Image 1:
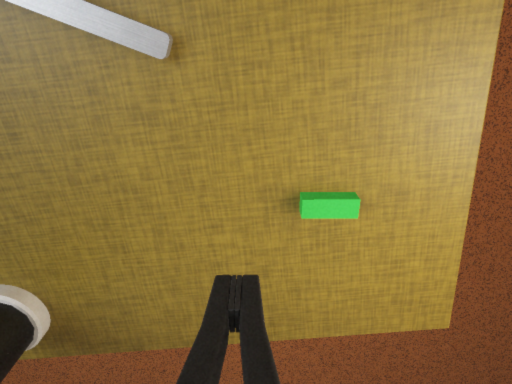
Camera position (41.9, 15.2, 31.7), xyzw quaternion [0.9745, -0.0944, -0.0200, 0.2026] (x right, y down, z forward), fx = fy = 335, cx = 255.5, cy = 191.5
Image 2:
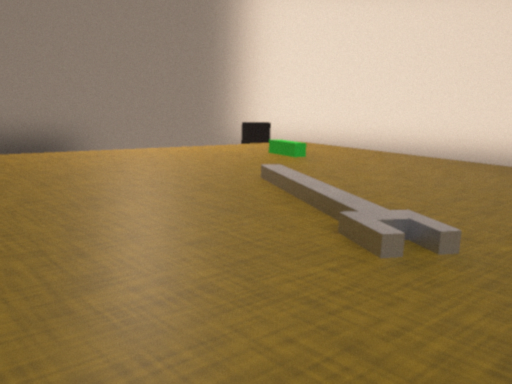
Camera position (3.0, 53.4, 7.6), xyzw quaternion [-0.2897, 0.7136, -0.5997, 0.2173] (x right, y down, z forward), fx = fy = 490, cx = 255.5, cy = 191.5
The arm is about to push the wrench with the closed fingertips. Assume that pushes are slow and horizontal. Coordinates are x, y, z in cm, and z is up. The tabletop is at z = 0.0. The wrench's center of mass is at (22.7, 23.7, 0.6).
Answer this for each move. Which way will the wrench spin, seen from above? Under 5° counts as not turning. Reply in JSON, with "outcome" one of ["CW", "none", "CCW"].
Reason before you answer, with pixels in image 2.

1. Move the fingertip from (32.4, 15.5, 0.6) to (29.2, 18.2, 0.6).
Center of mass: (327, 198)
Path: (292, 172) to (302, 179)
The line of the push goes through the center of mass.
That leaves almost no lever to turn it.
Answer: {"outcome": "none"}
